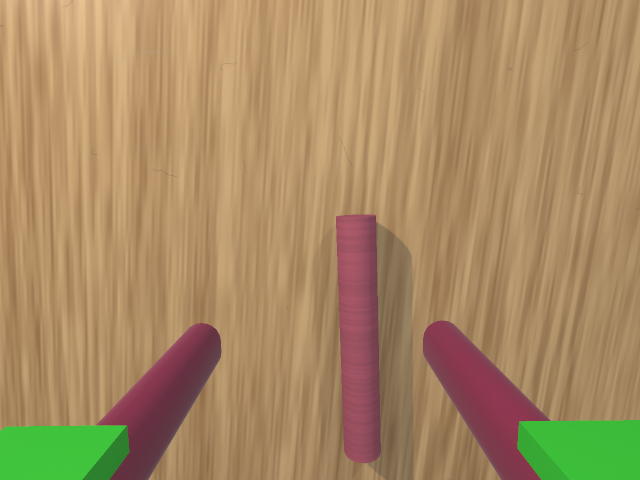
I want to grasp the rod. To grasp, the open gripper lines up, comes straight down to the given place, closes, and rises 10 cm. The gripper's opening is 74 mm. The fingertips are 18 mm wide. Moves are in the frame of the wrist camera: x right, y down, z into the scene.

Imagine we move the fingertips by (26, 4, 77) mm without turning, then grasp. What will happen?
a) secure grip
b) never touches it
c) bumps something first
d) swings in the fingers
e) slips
a
